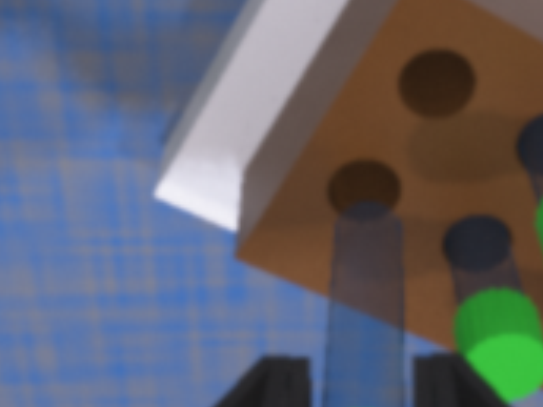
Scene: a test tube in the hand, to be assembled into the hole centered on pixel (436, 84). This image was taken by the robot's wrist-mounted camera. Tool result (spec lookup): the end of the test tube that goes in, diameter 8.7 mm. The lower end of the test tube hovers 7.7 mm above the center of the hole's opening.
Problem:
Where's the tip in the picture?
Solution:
(368, 227)
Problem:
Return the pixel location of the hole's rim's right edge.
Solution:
(476, 78)
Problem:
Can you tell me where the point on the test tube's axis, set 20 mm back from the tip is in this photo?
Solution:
(365, 331)
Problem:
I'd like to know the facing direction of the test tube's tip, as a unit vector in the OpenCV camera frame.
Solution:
[-0.01, -0.56, 0.83]
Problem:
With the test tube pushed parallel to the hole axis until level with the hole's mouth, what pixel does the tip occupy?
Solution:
(365, 194)
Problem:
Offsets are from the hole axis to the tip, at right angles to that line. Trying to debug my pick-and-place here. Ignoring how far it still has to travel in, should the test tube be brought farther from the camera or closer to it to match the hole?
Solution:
Closer
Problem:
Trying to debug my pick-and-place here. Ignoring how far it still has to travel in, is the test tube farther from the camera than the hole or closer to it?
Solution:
Farther
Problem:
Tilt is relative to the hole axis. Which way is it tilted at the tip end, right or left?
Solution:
right
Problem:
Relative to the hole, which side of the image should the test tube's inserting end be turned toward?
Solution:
Left
